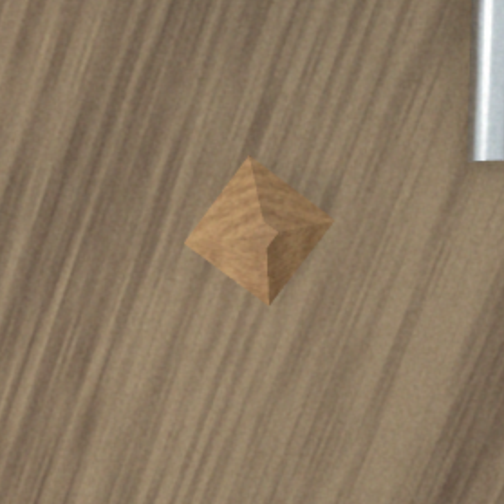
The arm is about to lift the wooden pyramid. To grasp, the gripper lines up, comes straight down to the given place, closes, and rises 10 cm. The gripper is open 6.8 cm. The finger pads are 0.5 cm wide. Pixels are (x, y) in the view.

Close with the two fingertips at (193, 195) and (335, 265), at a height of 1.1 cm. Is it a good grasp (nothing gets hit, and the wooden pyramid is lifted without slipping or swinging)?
No
